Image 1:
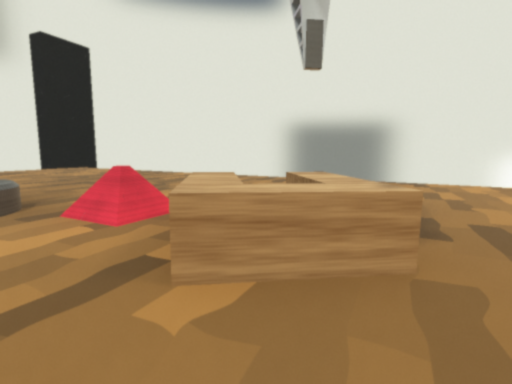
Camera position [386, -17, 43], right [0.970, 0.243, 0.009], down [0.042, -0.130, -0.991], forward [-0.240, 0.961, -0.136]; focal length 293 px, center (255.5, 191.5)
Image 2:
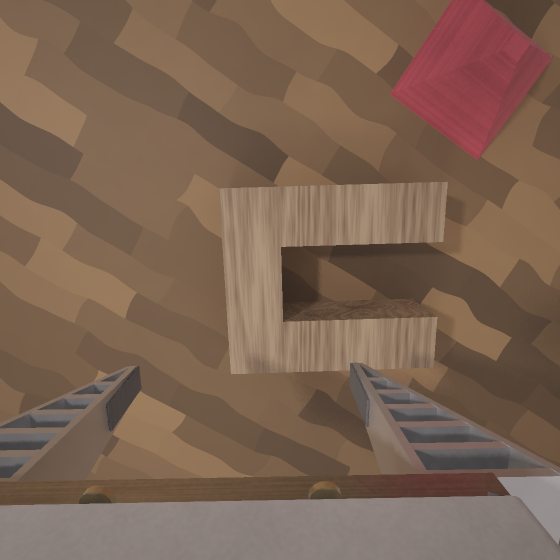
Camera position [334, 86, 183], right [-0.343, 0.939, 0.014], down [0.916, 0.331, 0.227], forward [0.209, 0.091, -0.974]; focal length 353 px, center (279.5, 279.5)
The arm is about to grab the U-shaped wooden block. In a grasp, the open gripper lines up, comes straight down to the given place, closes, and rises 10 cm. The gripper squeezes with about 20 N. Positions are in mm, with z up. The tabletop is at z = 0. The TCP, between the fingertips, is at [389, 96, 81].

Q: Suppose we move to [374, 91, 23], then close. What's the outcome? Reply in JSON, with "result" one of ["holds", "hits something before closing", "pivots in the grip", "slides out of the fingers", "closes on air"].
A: {"result": "holds"}

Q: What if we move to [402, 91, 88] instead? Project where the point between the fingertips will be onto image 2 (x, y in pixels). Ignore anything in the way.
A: [213, 419]

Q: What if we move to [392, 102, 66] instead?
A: [262, 365]

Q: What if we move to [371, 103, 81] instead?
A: [284, 331]

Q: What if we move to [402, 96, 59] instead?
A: [238, 377]

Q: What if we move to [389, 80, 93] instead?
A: [188, 378]

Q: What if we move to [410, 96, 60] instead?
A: [232, 396]

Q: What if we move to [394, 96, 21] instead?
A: [252, 323]
